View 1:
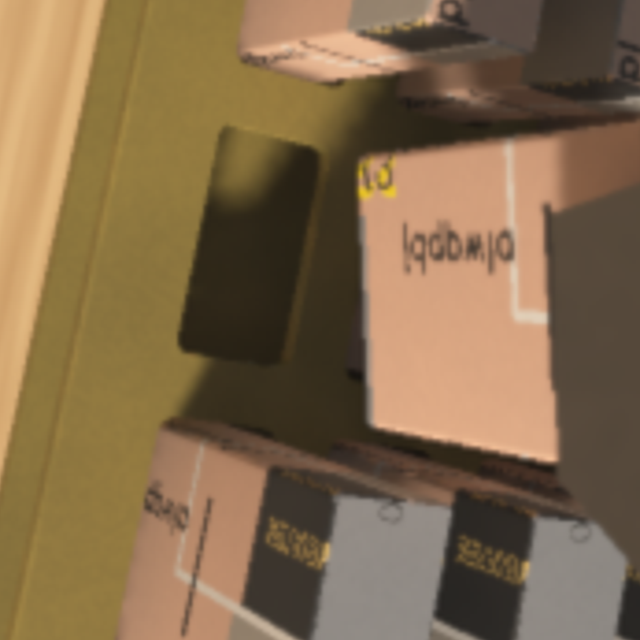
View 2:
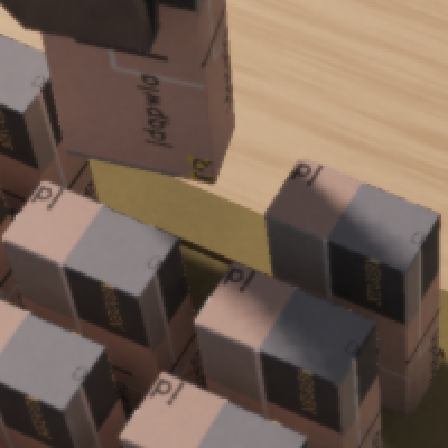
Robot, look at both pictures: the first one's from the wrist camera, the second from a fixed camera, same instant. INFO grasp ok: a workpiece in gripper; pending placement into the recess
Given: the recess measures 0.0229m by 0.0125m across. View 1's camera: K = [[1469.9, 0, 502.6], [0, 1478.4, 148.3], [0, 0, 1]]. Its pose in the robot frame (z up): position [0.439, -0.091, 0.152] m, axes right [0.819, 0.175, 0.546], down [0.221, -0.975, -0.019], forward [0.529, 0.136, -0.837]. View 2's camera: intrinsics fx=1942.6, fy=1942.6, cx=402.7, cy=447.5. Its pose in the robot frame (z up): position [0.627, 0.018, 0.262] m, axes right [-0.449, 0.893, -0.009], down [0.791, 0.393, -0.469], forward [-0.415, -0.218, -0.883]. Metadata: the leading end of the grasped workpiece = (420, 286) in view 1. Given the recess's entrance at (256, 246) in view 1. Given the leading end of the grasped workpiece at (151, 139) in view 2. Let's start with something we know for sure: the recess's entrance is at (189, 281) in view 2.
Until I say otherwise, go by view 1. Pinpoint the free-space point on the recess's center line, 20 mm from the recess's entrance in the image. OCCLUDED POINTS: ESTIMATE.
(347, 255)
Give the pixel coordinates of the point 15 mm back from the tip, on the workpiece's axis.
(525, 289)
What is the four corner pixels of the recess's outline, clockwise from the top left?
(221, 120), (332, 148), (289, 370), (174, 352)
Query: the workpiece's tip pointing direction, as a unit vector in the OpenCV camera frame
[-0.55, 0.06, 0.83]
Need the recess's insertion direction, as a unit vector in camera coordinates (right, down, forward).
[-0.55, 0.02, 0.84]
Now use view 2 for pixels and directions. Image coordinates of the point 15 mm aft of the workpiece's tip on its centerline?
(141, 70)
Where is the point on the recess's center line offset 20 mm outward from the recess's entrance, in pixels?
(174, 204)
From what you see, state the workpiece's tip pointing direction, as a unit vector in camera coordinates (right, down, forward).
[-0.03, 0.45, 0.89]
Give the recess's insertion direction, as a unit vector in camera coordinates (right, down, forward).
[0.01, 0.47, 0.88]
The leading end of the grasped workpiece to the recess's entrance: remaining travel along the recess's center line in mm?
34.0 mm
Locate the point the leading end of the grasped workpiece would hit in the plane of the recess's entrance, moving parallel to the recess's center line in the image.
(178, 275)
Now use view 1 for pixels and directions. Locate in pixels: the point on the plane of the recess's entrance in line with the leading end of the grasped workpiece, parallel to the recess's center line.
(251, 266)
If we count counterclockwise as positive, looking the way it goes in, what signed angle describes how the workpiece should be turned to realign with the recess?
-13.4°
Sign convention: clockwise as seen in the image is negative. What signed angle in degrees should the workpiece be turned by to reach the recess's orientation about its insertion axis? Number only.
-13.4
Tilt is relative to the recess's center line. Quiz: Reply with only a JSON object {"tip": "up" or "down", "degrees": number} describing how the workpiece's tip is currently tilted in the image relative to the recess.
{"tip": "down", "degrees": 2.5}
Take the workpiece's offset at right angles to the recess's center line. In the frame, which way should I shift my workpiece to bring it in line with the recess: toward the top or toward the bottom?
top
